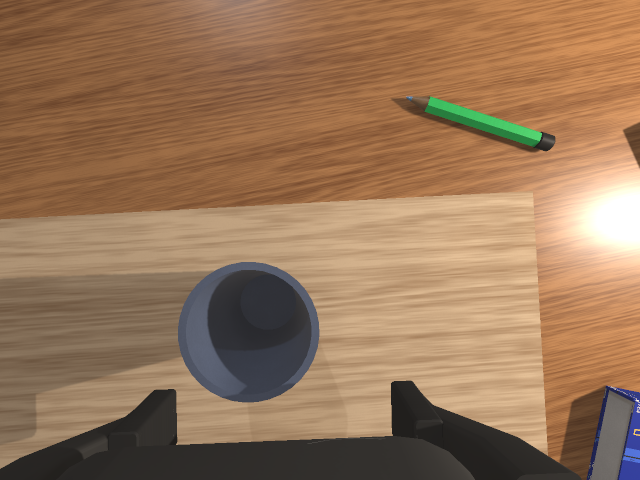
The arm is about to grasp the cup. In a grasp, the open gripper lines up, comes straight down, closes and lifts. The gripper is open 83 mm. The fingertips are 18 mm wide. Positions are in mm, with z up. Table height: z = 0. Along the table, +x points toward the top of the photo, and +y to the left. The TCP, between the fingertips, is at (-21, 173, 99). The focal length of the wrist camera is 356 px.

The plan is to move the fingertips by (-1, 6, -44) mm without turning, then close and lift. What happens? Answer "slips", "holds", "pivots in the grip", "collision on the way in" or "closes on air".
slips

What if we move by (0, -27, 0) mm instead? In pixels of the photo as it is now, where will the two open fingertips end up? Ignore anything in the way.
(247, 415) and (458, 407)

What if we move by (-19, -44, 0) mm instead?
(292, 463) and (501, 454)

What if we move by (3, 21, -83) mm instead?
(192, 345) and (326, 341)

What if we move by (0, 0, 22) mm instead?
(153, 448) and (407, 437)

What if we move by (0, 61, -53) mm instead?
(96, 369) and (255, 363)

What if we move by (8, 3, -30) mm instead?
(195, 367) and (370, 361)

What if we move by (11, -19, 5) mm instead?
(224, 394) and (444, 386)
